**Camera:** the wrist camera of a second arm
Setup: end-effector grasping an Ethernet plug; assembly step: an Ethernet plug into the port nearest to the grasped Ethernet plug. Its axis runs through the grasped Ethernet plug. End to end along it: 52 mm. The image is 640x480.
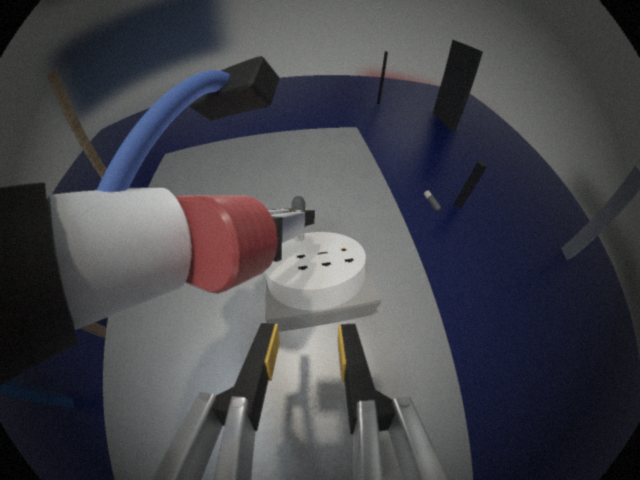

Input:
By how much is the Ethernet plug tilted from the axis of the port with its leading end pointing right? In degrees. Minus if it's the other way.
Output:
-6
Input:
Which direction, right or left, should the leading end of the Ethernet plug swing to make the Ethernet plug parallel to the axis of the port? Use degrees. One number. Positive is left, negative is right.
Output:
-6
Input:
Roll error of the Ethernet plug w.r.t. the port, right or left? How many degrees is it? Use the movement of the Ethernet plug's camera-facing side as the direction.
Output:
Hard to tell from this view: probably between 48 degrees left and 5 degrees left. I'd look again from closer, or from another side.
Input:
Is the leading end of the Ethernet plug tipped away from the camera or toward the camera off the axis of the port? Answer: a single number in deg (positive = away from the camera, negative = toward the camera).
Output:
+5
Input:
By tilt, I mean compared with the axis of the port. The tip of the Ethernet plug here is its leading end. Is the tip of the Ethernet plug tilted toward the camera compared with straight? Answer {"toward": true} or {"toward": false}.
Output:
{"toward": false}
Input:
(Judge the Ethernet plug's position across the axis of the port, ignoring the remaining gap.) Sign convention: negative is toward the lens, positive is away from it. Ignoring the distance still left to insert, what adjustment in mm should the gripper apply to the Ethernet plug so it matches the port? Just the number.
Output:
-3
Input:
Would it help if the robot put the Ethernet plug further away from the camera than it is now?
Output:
No
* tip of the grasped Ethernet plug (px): (298, 239)
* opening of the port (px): (302, 267)
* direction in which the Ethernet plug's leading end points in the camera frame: [-0.04, 0.84, 0.54]
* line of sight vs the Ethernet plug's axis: 58 degrees
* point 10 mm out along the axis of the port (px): (302, 260)
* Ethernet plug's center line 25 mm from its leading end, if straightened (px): (296, 219)
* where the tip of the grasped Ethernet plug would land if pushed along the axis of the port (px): (302, 266)
